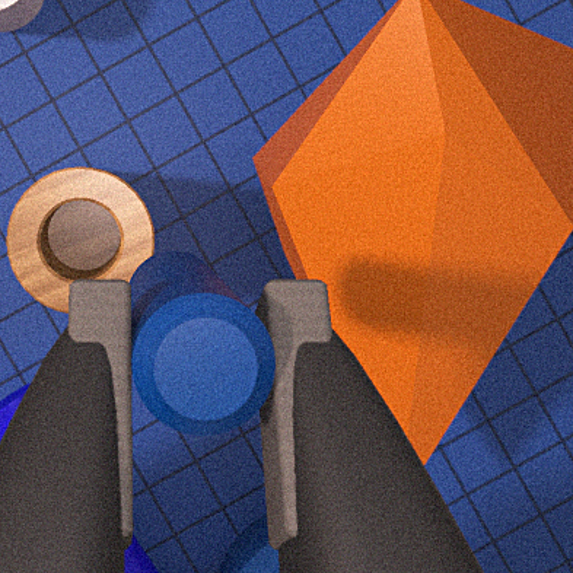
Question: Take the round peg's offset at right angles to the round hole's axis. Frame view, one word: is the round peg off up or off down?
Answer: down
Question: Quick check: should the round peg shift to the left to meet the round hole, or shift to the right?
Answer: It should shift to the left.
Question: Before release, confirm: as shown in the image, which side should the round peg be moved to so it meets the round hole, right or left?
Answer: Left
